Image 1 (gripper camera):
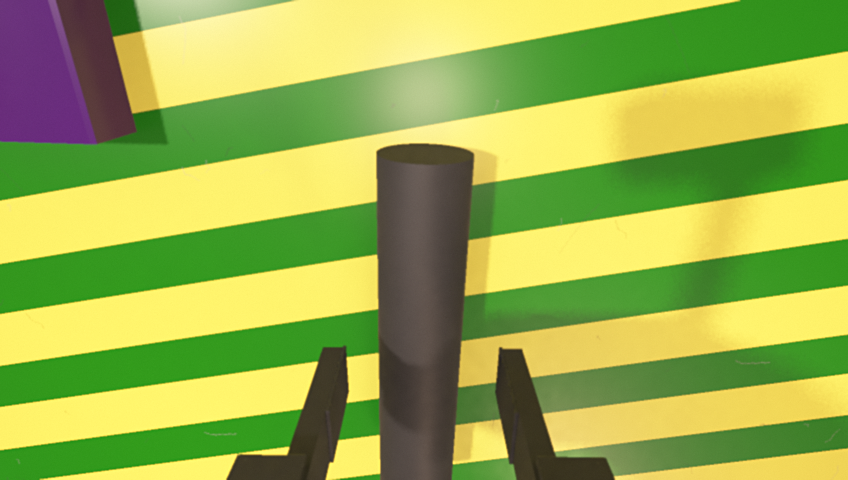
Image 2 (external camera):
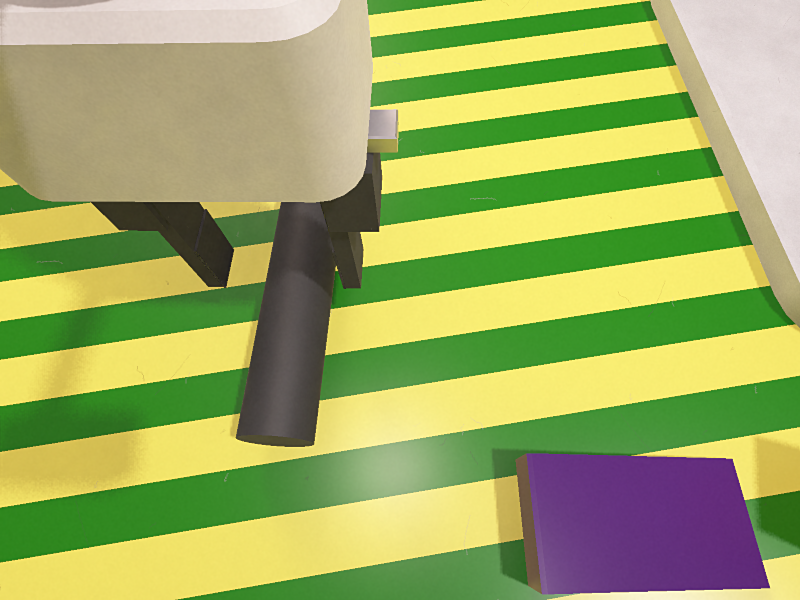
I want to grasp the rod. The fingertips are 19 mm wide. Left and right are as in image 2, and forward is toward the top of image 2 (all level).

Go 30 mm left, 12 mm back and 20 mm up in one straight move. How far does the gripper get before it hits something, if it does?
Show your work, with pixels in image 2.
Path of the gripper's tip: (287, 269) to (193, 271)
Height above the table: 34 mm to 53 mm
Nothing is in the way.
Answer: All the way
